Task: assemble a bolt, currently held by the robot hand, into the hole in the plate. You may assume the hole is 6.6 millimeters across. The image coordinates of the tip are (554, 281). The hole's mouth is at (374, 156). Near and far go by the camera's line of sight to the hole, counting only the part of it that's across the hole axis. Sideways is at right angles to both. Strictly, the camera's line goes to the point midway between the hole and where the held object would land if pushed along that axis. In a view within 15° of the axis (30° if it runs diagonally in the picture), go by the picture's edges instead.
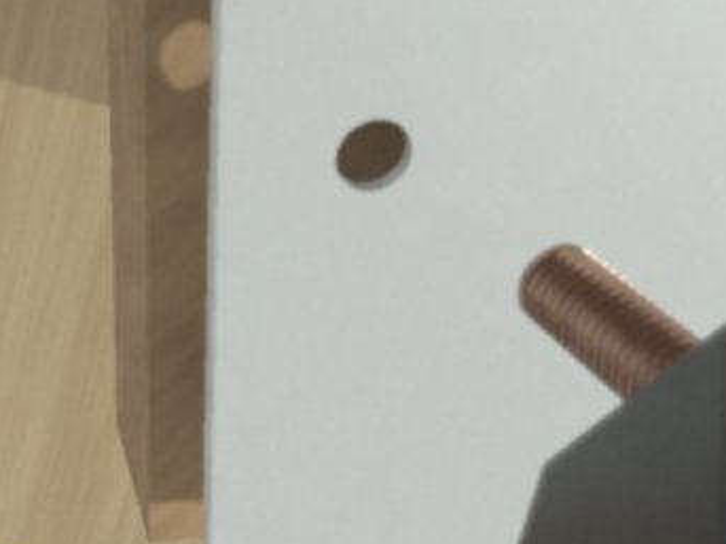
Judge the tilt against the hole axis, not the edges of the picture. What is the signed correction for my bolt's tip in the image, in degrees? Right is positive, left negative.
8°
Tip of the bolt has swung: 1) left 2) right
1
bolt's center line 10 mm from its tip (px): (638, 351)
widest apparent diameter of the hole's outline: 81 px
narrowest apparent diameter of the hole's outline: 67 px
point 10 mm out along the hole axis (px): (413, 213)
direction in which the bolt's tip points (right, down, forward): [-0.33, -0.46, 0.82]
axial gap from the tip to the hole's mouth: 25.7 mm
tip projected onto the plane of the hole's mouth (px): (429, 122)
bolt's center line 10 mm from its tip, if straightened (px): (618, 362)
